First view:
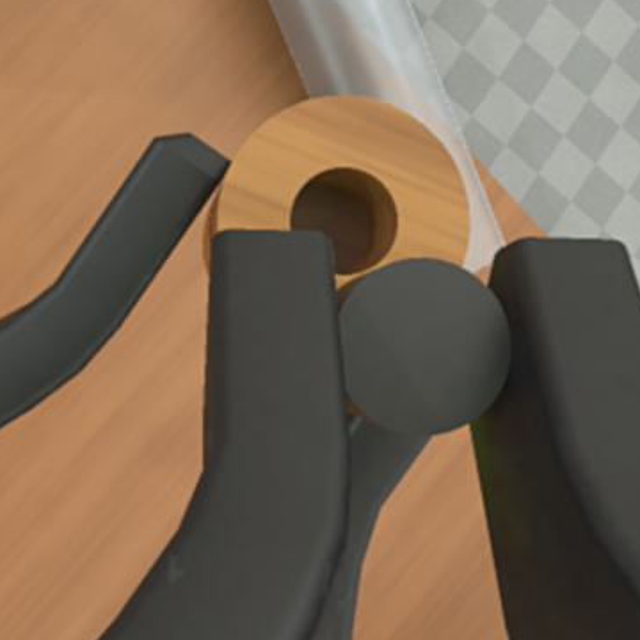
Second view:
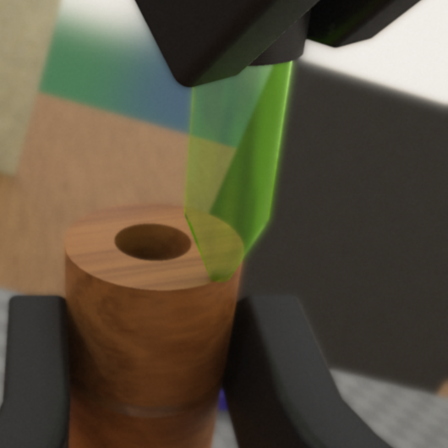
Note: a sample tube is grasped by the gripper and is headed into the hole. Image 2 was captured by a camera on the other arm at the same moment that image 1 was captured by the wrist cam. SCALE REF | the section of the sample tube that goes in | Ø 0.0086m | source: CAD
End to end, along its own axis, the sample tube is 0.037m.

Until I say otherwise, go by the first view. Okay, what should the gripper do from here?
Move the sample tube 10.6 mm up in the image. Then push it straight in.
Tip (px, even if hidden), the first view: (346, 346)
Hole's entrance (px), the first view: (344, 221)
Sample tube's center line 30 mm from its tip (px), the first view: (403, 346)
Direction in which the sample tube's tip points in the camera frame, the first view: [-0.01, 0.09, 1.00]
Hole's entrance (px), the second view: (152, 241)
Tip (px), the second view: (219, 277)
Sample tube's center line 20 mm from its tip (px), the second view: (238, 94)
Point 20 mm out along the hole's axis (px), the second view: (165, 73)
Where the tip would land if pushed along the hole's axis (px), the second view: (219, 278)
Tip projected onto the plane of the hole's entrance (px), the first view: (346, 346)
